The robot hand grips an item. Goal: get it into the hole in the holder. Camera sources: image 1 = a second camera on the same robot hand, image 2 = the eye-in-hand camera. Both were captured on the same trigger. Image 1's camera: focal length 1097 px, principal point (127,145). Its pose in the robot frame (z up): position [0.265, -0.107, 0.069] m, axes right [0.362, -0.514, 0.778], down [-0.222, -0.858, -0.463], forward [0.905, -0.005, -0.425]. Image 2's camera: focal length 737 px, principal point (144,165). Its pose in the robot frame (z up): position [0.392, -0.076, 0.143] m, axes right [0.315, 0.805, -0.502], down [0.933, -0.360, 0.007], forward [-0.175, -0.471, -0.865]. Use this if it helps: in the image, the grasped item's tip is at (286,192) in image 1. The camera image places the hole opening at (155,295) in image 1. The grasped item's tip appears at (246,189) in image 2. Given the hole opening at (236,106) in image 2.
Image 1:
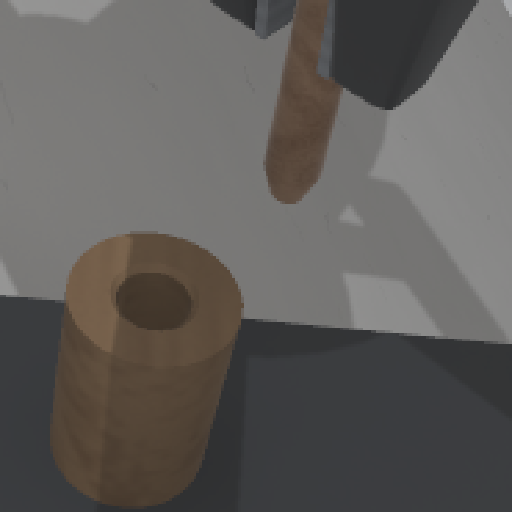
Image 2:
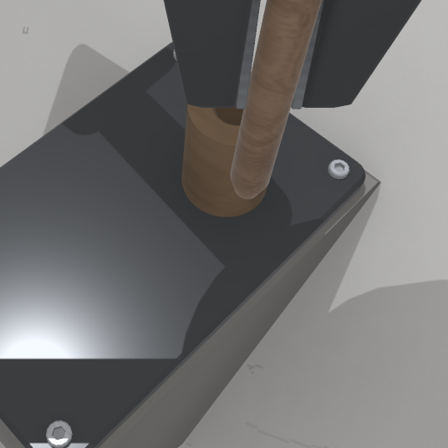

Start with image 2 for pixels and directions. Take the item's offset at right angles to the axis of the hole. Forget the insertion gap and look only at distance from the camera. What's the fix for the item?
Move it away from the camera.
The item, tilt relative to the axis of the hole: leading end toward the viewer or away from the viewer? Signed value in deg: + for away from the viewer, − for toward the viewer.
-2
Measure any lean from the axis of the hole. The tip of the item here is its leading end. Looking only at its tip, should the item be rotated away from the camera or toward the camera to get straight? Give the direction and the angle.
Away from the camera, 2°
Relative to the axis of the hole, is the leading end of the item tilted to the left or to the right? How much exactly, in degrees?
left, 1°
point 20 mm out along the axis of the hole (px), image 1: (183,148)
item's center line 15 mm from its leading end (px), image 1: (311,85)
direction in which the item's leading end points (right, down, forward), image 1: [-0.07, 0.76, 0.65]
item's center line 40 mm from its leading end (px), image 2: (292,6)
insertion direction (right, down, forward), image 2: [0.00, 0.56, 0.83]
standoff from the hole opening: 3.0 mm
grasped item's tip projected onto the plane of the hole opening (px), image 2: (244,199)
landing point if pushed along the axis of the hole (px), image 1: (281,211)
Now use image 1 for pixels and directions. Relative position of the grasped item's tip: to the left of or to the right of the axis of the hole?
right
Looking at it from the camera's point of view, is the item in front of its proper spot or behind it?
behind
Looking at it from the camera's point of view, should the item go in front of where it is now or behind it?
front
